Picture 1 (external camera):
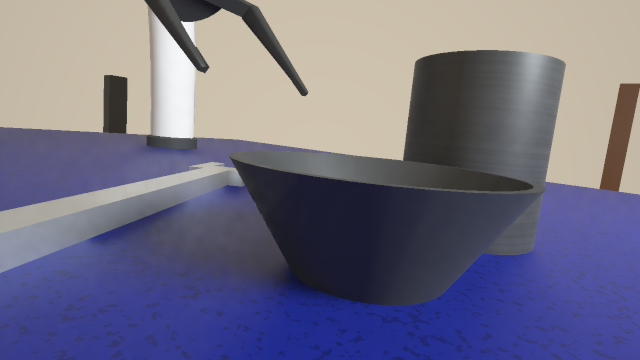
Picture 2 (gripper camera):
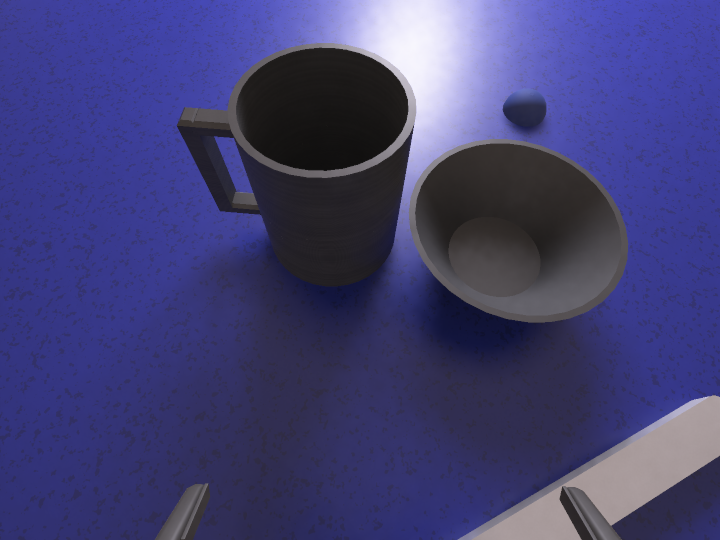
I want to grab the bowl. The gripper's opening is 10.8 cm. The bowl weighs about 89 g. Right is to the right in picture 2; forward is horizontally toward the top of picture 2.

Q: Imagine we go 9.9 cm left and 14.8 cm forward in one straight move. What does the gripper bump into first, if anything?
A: The mug
